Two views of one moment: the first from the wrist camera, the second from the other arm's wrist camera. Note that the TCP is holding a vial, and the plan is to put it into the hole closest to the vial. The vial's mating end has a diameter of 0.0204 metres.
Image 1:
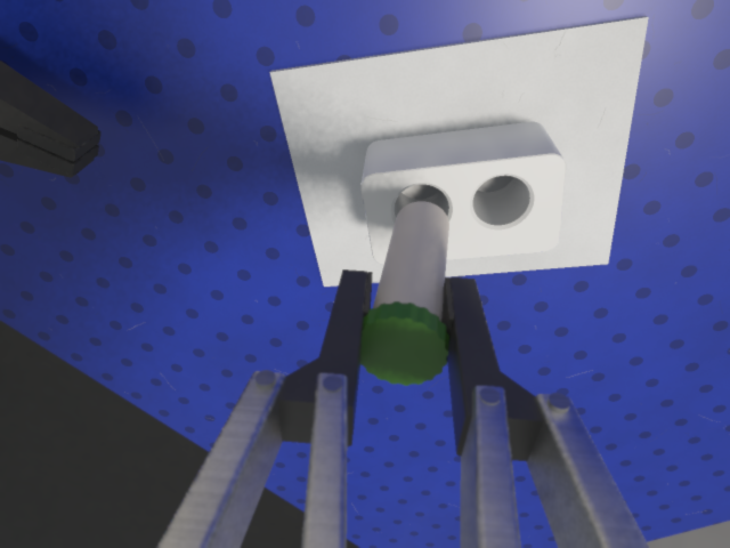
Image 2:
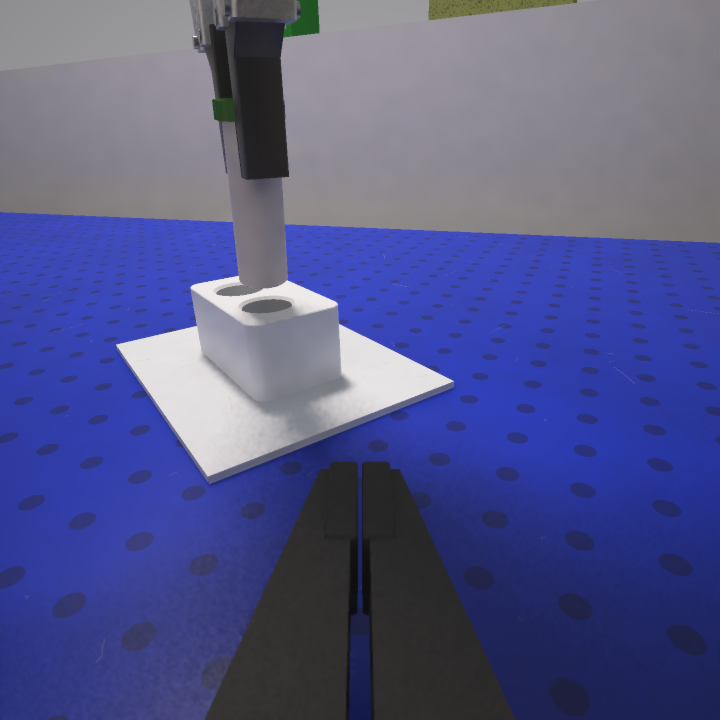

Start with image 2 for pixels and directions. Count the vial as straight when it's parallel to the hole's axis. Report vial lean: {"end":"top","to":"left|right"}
{"end":"top","to":"right"}
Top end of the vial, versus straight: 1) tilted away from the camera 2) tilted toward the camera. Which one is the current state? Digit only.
2
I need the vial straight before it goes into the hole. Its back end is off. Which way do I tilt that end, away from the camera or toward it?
Away from the camera.
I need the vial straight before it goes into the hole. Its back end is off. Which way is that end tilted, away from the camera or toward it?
Toward the camera.
